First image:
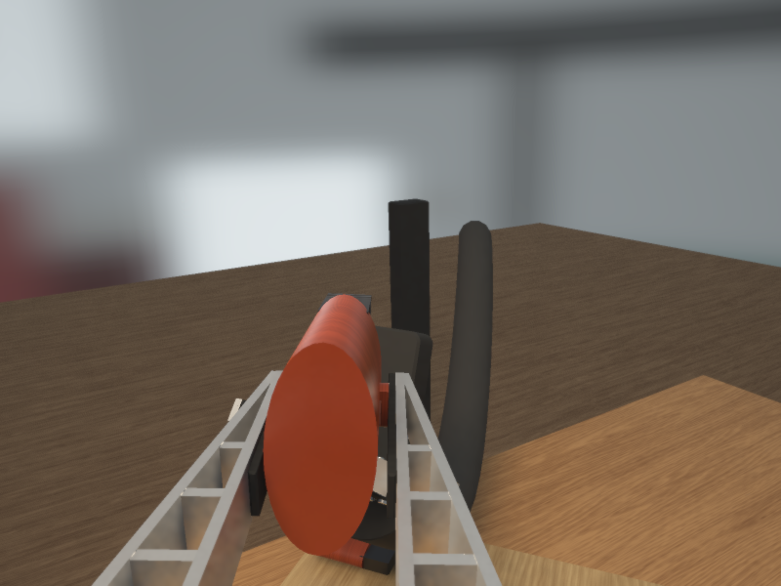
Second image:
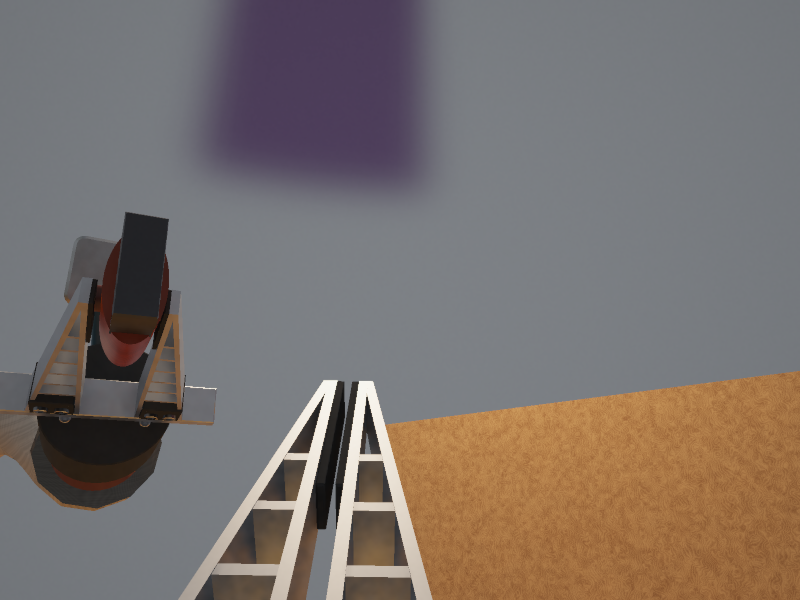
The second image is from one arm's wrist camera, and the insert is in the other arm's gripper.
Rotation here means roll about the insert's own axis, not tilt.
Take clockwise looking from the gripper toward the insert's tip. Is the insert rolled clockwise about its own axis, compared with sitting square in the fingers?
yes
